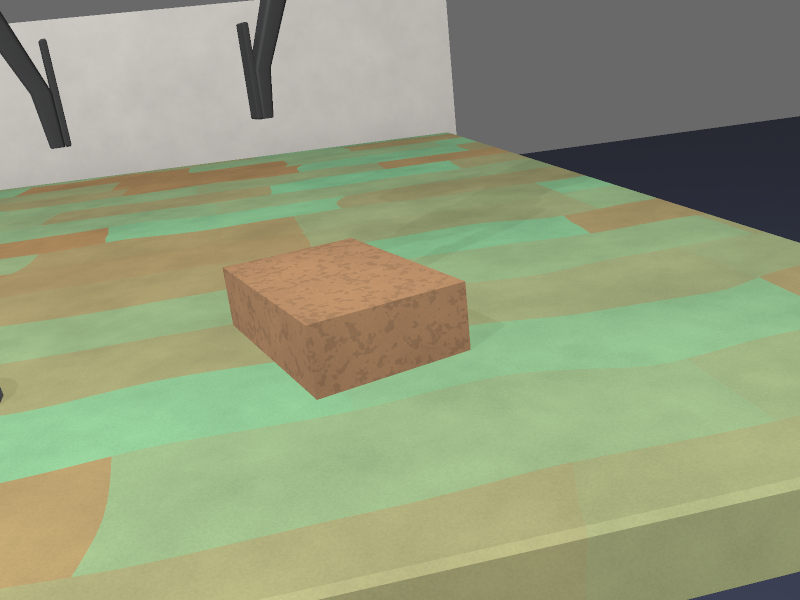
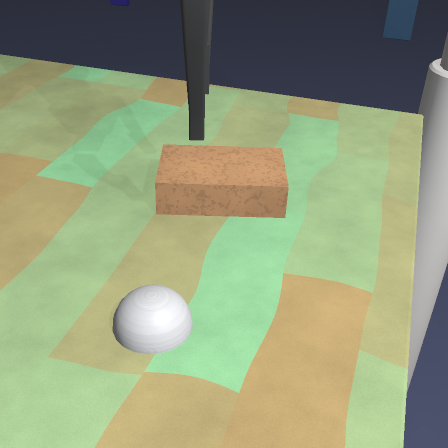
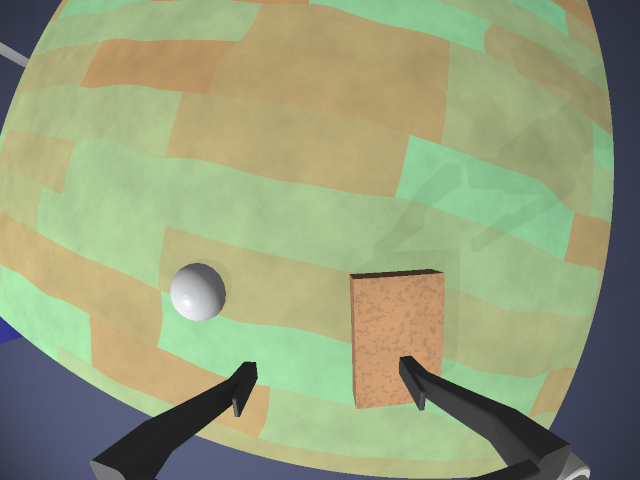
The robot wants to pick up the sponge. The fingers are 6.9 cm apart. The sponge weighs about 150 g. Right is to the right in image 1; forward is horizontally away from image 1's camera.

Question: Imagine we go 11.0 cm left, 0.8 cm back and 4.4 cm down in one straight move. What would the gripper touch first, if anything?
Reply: Nothing
